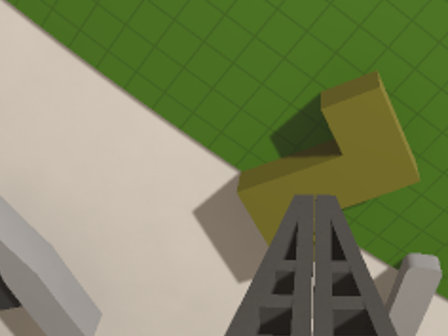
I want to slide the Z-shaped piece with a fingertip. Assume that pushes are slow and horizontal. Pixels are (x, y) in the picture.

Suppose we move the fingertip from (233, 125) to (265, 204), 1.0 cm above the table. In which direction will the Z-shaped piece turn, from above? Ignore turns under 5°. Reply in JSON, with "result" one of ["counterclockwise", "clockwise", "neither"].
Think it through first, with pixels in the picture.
In the picture, it goes mostly down.
The center of mass is at (327, 177).
The push's line passes left of the center of mass.
Pushing down, left of the center of mass, turns it counterclockwise.
Answer: {"result": "counterclockwise"}
